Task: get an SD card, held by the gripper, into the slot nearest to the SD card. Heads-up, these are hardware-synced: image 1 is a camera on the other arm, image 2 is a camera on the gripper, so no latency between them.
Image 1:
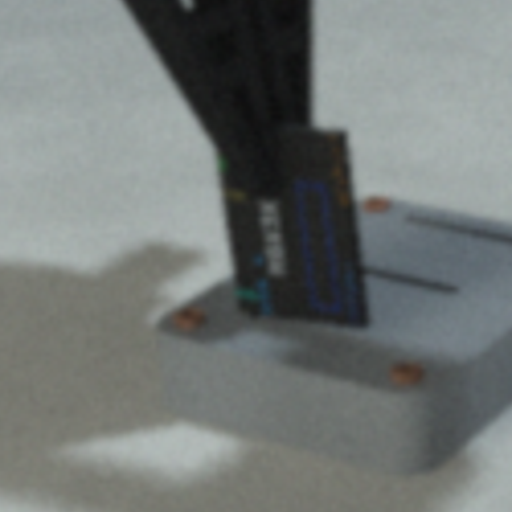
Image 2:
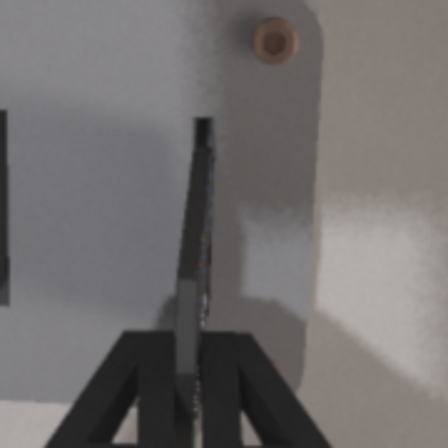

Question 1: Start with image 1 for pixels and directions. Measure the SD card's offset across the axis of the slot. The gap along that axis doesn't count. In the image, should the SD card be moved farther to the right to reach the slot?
Yes
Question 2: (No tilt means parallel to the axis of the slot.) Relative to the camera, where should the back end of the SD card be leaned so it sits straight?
Toward the camera
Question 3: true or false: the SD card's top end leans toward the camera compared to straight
false
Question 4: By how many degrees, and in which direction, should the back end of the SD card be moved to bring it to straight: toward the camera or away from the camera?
3°, toward the camera
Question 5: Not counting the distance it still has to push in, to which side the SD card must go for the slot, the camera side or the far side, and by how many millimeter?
To the camera side, 1 mm.
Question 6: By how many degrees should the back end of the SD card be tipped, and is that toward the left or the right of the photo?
4°, toward the right.
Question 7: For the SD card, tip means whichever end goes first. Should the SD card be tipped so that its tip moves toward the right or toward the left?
Its tip should move toward the left.
